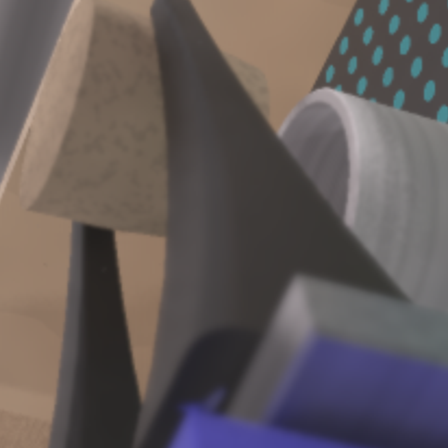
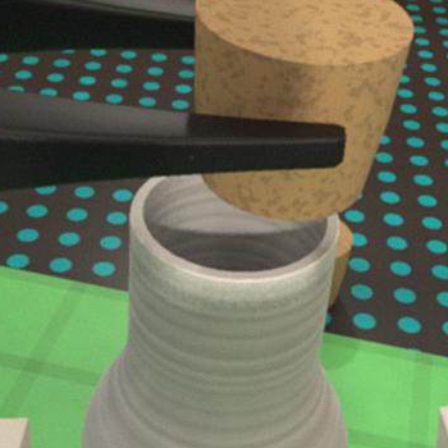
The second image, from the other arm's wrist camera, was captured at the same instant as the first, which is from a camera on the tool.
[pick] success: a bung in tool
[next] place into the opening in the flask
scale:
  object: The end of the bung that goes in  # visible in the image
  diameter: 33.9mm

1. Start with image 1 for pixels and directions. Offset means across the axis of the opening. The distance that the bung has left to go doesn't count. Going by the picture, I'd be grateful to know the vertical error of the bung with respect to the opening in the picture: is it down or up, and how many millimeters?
Up, 5.3 mm
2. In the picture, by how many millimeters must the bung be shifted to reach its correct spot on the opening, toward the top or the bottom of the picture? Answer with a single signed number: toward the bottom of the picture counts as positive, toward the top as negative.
+5.3 mm
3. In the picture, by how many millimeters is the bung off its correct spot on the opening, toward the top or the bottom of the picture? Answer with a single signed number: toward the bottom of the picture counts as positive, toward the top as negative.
-5.3 mm
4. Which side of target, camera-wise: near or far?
Far.
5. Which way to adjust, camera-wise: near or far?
Near.
